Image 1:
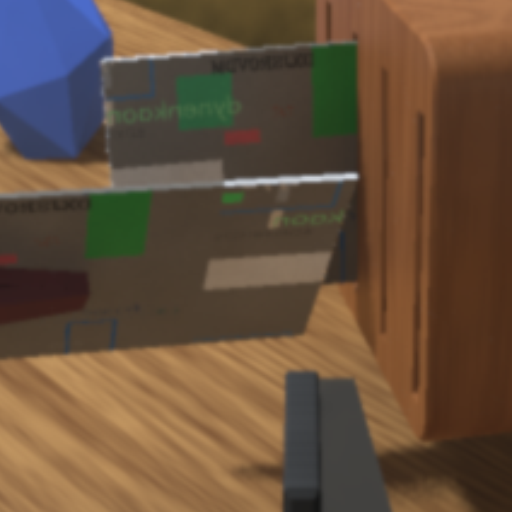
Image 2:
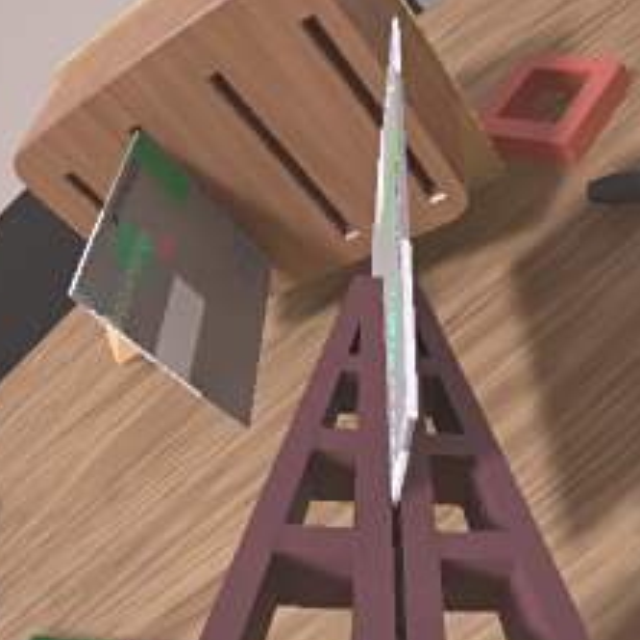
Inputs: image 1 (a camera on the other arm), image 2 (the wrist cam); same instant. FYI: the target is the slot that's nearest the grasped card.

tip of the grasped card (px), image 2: (383, 142)
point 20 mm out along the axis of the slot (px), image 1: (310, 273)
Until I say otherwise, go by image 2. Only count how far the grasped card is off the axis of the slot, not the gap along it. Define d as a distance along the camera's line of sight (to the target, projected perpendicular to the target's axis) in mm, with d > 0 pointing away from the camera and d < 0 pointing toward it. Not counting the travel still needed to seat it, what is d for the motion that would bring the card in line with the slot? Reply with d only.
5.0
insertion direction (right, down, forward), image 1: [0.98, -0.11, 0.17]
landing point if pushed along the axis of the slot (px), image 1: (423, 252)
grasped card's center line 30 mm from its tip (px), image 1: (160, 273)
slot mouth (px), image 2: (378, 115)
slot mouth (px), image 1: (417, 262)
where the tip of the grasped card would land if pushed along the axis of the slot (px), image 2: (383, 97)
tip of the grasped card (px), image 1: (328, 261)
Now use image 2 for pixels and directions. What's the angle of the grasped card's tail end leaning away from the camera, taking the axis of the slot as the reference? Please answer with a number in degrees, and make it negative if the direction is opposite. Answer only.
-4
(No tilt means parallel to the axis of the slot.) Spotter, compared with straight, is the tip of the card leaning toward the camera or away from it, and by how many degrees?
Away from the camera, 4°
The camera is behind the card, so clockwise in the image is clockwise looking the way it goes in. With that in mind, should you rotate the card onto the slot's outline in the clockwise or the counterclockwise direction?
Rotate it in the counterclockwise direction.
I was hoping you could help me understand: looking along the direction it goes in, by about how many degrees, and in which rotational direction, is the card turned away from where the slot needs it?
35° clockwise
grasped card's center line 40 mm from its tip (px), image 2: (384, 278)
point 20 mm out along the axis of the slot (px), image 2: (377, 170)
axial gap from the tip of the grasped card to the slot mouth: 17.4 mm
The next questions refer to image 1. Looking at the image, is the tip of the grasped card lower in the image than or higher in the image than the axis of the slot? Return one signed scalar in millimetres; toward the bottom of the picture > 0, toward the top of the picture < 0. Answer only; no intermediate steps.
-1.8
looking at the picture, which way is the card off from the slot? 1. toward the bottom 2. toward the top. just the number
2
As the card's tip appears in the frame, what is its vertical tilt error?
Tip tilted down
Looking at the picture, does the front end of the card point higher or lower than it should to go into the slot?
lower
